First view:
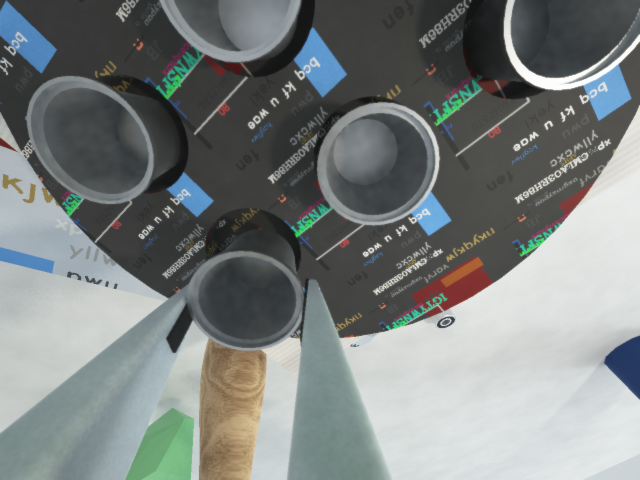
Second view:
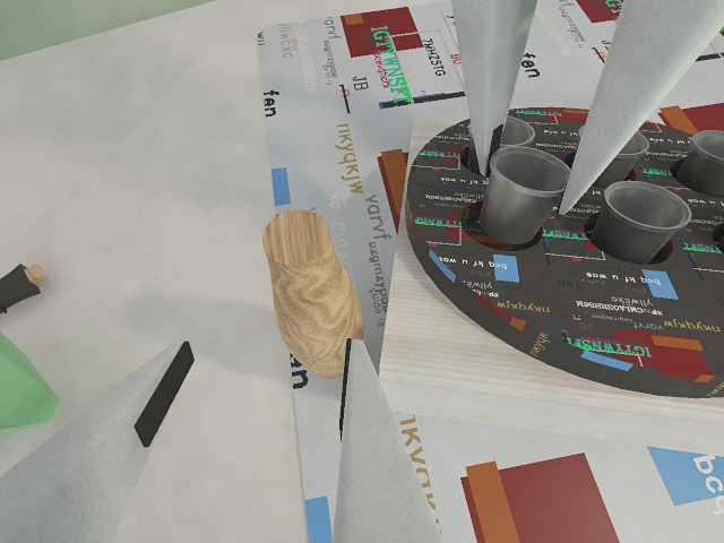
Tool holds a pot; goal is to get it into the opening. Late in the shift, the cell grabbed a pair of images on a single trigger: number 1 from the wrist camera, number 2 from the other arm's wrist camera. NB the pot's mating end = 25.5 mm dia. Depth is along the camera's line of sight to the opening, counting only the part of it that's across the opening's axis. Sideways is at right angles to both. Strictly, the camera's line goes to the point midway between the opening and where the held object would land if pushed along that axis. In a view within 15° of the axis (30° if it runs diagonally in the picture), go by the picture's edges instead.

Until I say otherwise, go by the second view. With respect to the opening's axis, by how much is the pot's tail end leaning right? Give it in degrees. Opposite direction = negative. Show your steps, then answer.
Leading end at (506, 225)
30 mm back along its center line: (532, 168)
If it were straight, that would be at (525, 167)
The difference has a component of 6.9 px right
At about 2.58 px/mm, that's 6.9 / 2.58 = 2.7 mm
Its tail end leans asin(2.7 / 30) = 5° that way, so its leading end points left
Final answer: +5
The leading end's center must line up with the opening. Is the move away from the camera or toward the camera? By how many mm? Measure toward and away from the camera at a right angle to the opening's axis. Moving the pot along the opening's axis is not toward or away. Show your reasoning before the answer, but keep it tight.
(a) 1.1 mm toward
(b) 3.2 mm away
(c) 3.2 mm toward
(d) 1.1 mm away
The second view: leading end at (506, 225), opening at (501, 223)
The first view: leading end at (261, 260), opening at (253, 253)
Let g be the gap along the axis, d the offset away from the second view's camera, and s the offset to the right in the second view
s ≈ 2.5 mm
In the second view it looks -0.1 mm out along the axis: 0.8 g + 0.6 d = -0.1
In the first view it looks 1.0 mm out along the axis: 0.51 g - 0.5 d - 0.7 s = 1.0
Solving: g = 2.3 mm, d = -3.2 mm
Final answer: b
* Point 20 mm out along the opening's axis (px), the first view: (239, 281)
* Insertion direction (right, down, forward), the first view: [0.03, -0.42, 0.91]
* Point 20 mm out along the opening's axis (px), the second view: (512, 187)
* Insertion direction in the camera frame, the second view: [-0.01, 0.68, 0.73]
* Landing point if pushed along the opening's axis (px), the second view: (505, 229)
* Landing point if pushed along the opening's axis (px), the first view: (262, 257)
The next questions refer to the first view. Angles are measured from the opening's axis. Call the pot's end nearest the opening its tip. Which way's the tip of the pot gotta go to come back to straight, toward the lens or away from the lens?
Toward
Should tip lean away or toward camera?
toward
